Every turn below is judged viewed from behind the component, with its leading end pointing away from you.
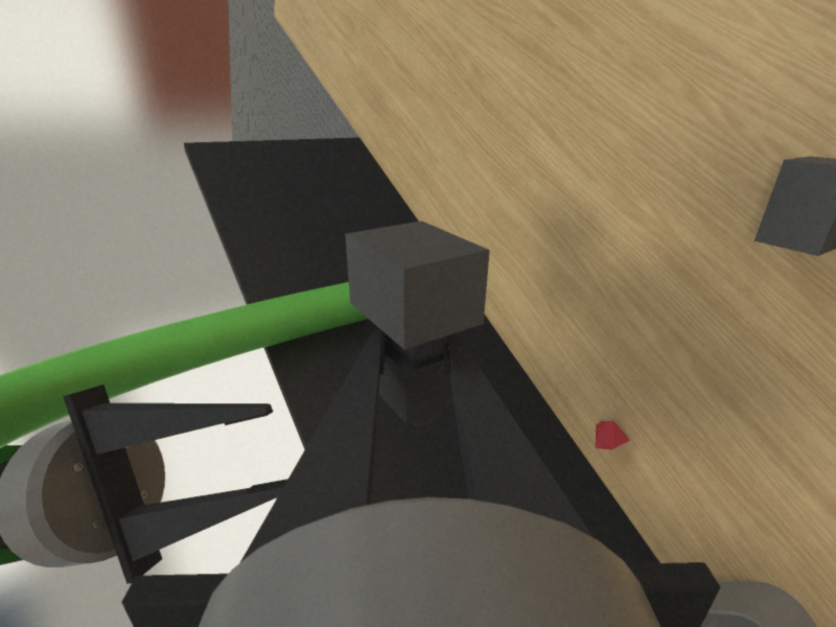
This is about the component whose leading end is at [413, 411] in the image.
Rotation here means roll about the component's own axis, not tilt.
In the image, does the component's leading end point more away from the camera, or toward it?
away

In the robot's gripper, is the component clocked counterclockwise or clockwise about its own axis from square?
counterclockwise
